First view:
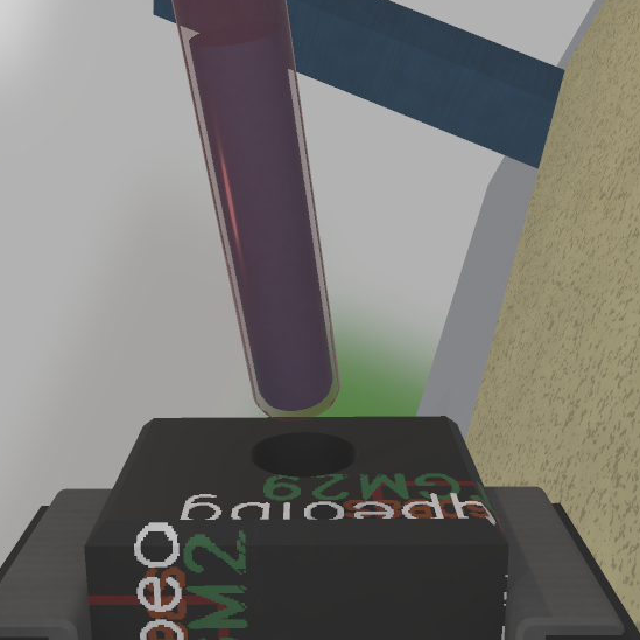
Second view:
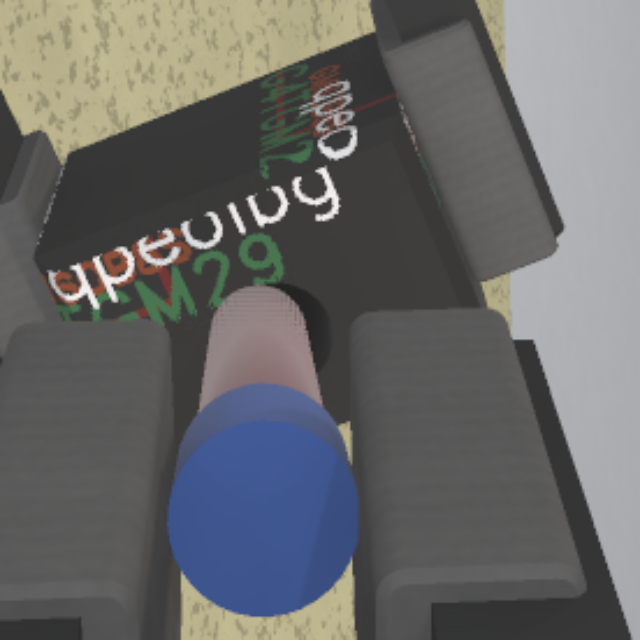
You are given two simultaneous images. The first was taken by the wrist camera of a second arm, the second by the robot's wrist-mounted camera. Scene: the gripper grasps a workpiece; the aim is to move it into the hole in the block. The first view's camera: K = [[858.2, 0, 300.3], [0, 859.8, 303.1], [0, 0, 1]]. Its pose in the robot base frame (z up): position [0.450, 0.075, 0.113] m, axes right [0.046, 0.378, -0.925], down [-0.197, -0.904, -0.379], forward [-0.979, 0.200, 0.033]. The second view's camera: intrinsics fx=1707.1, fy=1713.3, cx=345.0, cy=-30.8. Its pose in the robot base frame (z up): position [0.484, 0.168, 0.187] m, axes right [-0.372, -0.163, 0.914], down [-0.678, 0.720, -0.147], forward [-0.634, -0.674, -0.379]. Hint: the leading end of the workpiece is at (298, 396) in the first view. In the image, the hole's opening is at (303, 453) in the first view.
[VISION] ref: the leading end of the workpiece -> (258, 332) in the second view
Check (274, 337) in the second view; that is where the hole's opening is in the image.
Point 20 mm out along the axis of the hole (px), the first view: (301, 277)
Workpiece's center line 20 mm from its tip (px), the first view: (267, 220)
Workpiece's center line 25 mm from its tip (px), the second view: (259, 381)
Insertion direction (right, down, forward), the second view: [-0.04, -0.25, 0.97]
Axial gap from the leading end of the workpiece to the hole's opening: 8.6 mm
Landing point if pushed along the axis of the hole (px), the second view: (258, 293)
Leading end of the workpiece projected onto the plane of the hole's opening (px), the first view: (299, 473)
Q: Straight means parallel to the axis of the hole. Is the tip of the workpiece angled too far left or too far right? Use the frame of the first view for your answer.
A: Too far right
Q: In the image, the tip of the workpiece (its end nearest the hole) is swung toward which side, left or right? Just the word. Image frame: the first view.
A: right
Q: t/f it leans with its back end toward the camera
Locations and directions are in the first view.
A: true
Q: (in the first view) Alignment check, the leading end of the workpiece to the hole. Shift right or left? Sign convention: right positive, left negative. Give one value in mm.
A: 0.5
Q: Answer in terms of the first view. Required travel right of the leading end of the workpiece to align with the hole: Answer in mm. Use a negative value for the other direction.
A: 0.5
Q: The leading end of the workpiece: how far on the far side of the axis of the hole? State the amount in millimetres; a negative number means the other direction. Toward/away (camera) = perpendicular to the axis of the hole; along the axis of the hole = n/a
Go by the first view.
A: -5.1
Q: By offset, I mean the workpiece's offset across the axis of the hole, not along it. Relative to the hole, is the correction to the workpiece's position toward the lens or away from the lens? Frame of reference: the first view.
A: Away from the lens
